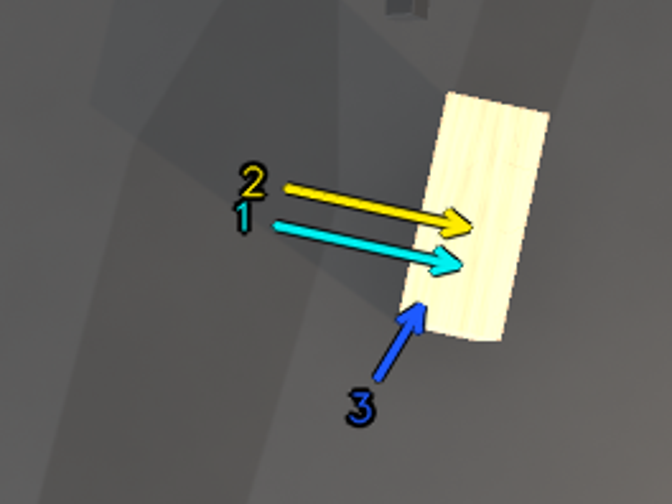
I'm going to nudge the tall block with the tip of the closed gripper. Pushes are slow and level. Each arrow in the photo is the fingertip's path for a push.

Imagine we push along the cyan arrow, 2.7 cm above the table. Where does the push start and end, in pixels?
From (277, 225) to (456, 265)

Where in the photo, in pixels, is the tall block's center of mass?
(464, 230)

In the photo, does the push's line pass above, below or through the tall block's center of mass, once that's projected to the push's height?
Below it

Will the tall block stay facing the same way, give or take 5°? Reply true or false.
false
